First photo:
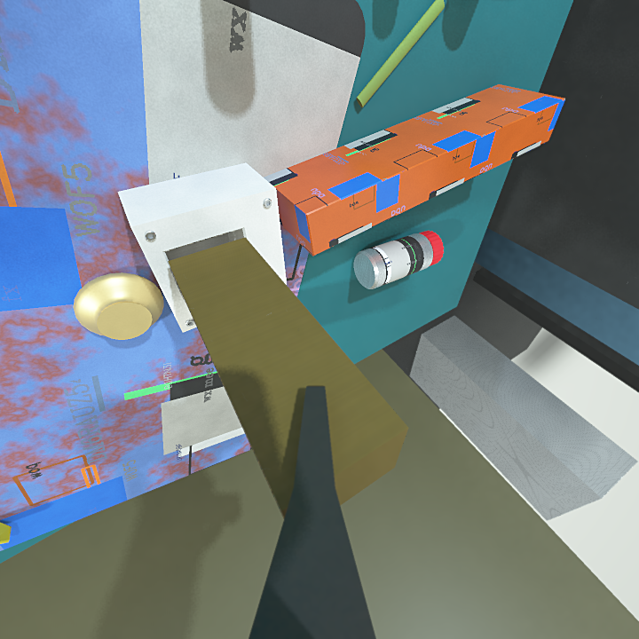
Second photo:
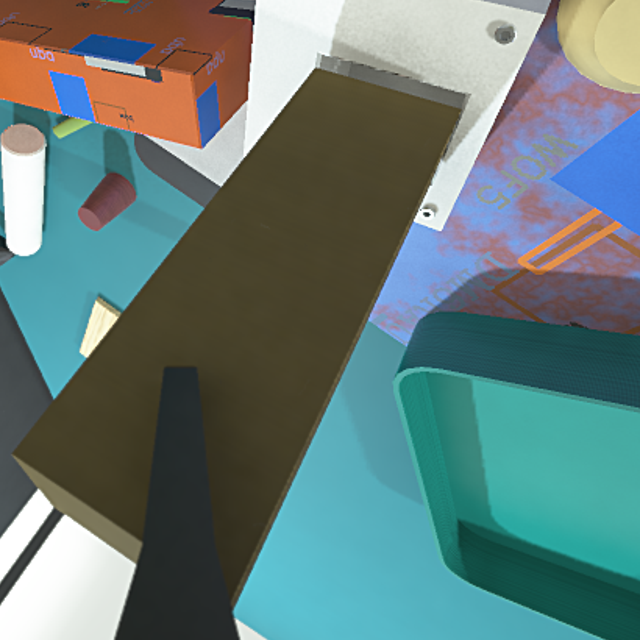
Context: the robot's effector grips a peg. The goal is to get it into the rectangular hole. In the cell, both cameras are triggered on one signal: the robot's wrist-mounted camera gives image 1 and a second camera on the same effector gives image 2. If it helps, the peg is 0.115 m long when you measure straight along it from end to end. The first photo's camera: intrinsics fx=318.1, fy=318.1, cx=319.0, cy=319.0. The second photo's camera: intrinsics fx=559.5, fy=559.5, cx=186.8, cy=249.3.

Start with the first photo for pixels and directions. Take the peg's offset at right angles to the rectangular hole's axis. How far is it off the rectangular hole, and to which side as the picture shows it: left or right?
1.0 mm to the left
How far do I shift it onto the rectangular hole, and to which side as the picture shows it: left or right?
1.0 mm to the right
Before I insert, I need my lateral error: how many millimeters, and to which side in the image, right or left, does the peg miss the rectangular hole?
1.0 mm, left
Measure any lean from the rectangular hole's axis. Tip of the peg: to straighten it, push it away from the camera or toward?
Toward
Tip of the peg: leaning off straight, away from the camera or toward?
Away
